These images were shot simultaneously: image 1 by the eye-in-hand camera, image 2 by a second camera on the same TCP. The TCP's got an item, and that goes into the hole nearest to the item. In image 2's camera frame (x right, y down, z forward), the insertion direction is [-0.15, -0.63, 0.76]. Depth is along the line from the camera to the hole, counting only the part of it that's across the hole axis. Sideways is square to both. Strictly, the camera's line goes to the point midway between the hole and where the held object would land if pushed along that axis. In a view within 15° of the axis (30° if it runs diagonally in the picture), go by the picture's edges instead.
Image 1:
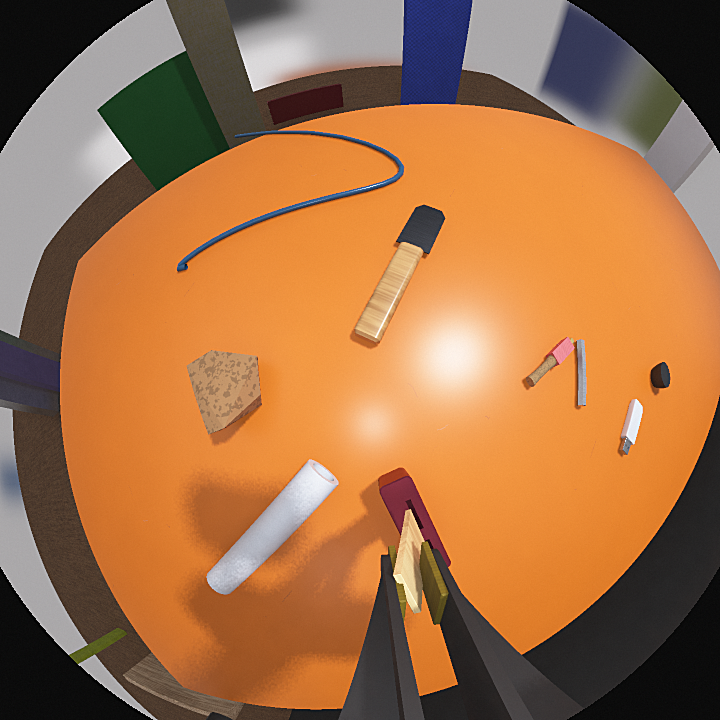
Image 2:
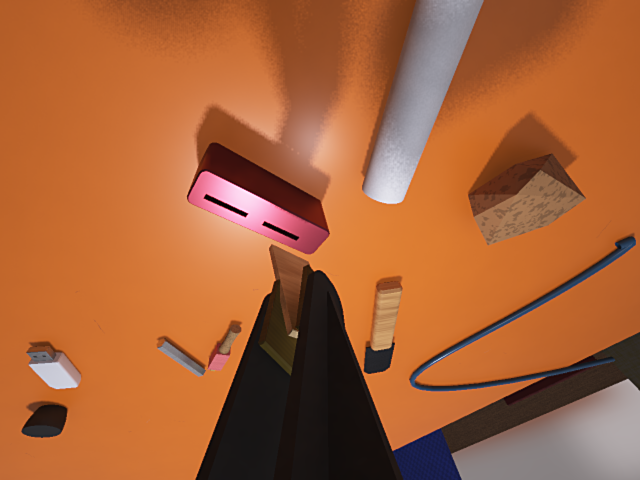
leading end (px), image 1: x=415, y=526
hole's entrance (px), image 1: x=414, y=514
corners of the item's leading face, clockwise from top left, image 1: x=405, y=510, x=410, y=508, x=424, y=540, x=419, y=542
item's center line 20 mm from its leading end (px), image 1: x=413, y=548
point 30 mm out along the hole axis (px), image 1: x=425, y=537
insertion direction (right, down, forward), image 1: [0.04, 0.24, 0.97]
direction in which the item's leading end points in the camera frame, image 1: [0.23, 0.14, 0.96]
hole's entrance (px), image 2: x=281, y=231
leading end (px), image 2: x=289, y=254
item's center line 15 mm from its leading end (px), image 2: x=295, y=274
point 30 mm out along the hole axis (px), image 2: x=284, y=277
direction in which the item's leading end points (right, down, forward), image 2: [-0.26, -0.47, 0.84]
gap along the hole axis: 18 mm
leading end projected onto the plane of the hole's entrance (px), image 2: x=286, y=229
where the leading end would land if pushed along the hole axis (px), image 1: x=409, y=513
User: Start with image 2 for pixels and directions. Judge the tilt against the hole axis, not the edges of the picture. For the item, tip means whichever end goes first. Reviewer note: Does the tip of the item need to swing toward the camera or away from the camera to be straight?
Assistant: The tip needs to swing 11° toward the camera.
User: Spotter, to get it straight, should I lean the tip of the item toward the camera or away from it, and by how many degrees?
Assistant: Toward the camera, 11°
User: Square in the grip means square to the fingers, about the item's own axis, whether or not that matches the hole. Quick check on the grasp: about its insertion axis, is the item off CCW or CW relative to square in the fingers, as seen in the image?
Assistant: CCW
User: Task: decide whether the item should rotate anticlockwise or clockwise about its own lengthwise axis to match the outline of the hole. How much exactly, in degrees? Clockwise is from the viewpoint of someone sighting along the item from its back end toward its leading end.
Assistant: anticlockwise, 2°
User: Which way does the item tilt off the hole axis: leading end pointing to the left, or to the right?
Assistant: left
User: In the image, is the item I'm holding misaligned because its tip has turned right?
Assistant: No
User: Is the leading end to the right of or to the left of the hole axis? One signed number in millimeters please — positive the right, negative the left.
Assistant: 3
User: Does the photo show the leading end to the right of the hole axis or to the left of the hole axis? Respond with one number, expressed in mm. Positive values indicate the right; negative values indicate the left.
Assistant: 3
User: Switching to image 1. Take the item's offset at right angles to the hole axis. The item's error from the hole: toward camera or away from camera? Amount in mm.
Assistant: Toward camera, 2 mm.
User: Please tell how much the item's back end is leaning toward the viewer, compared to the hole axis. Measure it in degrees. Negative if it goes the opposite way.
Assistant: -1
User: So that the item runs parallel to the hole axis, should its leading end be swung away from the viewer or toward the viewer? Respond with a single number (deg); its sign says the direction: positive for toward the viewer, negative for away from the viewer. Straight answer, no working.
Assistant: -1
